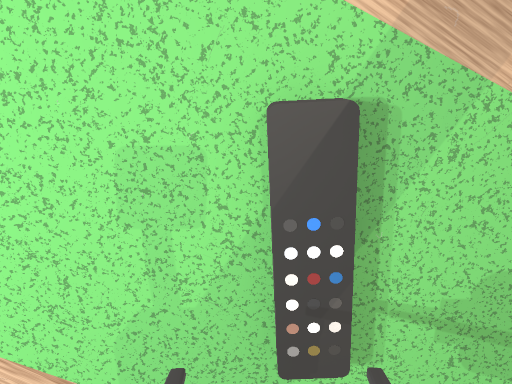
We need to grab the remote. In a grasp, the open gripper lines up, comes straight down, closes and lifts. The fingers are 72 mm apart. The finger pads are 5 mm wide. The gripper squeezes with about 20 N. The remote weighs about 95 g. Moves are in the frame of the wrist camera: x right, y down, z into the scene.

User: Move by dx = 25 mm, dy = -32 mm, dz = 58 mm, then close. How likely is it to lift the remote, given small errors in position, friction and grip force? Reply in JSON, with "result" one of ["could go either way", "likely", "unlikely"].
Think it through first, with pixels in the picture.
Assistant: Open fingertips: (251, 262) and (379, 262)
Their height above the table: 8 mm
Way in: clear.
The fingers overlap it by 10 mm from their tips.
Width at the pads: 42 mm
Once gripped, the pads press on it head-on.
Weight: about 95 g
Center of mass: (311, 251), 8 mm horizontally from the middle of where it's gripped
The pads can hold that.
Answer: {"result": "likely"}

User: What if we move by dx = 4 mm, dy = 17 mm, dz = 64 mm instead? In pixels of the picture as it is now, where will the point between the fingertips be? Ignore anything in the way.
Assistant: (276, 344)
